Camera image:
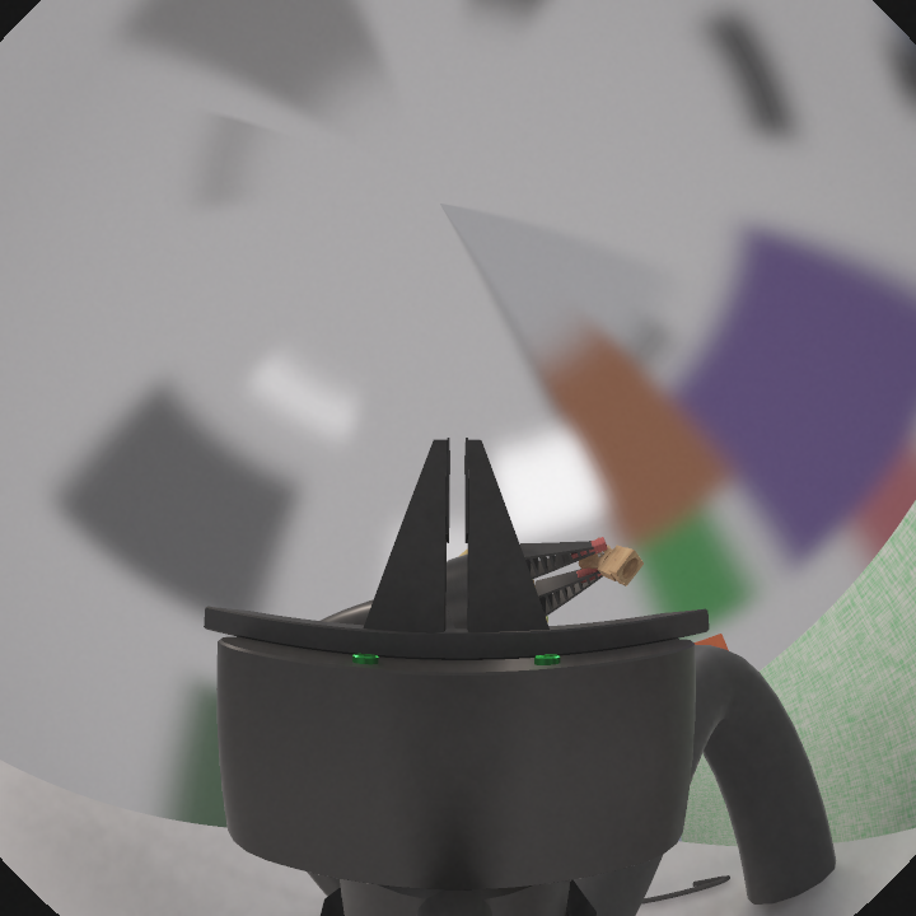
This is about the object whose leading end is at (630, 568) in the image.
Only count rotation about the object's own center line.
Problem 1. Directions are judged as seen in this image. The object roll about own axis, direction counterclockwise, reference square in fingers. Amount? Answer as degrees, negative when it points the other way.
+19
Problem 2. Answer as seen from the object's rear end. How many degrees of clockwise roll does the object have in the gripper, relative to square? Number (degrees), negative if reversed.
+19
